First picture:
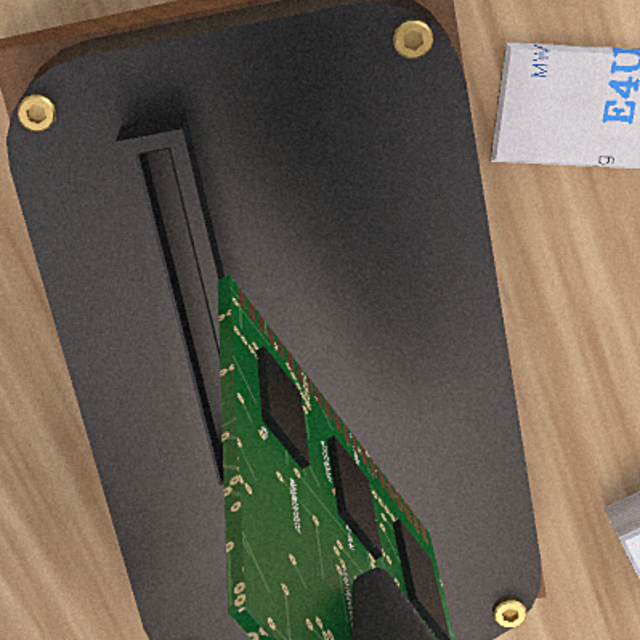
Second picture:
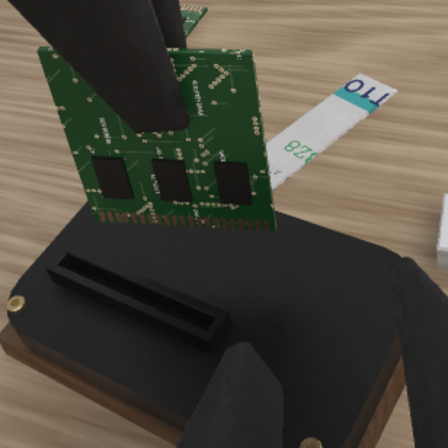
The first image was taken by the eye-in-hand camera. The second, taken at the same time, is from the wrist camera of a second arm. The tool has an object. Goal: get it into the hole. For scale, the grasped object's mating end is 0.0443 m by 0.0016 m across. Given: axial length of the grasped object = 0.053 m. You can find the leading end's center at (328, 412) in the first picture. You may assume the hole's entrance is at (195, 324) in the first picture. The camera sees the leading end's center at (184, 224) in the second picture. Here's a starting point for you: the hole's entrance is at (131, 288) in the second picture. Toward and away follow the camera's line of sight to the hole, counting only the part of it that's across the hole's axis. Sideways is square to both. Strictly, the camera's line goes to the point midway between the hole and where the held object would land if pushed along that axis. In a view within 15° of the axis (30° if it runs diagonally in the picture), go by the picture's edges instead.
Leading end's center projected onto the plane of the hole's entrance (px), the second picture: (195, 253)
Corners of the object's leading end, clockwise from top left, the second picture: (98, 216), (275, 226), (274, 231), (96, 221)
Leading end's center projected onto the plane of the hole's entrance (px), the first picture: (325, 366)
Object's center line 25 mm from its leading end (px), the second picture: (166, 149)
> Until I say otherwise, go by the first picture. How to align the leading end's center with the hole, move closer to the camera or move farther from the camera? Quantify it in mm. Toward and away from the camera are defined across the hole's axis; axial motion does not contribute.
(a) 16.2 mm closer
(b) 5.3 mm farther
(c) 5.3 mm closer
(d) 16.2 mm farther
c
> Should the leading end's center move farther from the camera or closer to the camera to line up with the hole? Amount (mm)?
Closer, 5.3 mm
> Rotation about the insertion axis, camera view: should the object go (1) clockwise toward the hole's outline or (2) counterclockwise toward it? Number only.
1
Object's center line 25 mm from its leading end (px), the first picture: (351, 553)
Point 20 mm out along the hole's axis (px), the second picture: (107, 236)
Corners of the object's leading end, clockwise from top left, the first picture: (219, 282), (230, 275), (427, 530), (416, 536)
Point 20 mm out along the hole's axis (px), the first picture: (185, 406)
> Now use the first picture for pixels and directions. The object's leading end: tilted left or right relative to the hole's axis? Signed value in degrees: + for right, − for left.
-3
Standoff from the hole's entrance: 11.4 mm
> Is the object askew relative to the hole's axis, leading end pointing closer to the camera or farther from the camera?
Closer
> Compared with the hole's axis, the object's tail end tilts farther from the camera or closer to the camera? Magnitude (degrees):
Farther, 3 degrees
